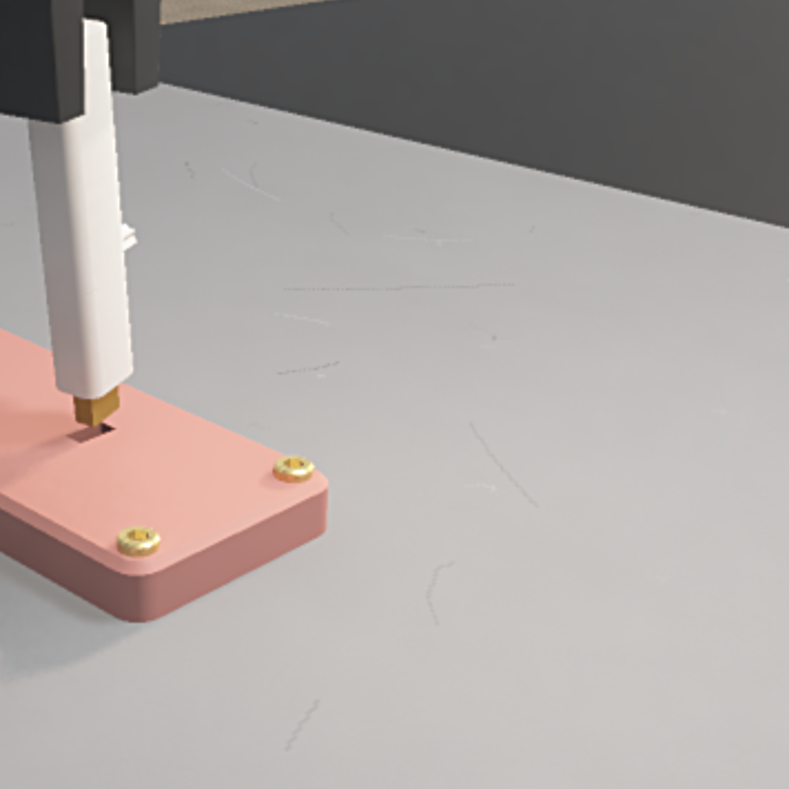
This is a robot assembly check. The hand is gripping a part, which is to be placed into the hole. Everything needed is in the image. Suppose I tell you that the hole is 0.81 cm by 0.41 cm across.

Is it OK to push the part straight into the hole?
Not yet. Swing the part's rear end 3 deg to the right and 5 deg further from the camera, pivoting on its lower end. Turn it 14 deg clockwise, as seen from its rear end. Move the part 1.3 mm to the left and 1.0 mm nearer to the camera. Then guide it straight in.
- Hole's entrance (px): (91, 432)
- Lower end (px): (98, 415)
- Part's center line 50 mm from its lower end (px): (71, 133)
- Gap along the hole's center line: 2.7 mm
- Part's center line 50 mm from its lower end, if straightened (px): (88, 124)
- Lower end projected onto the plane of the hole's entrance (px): (98, 429)
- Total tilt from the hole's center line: 6 deg
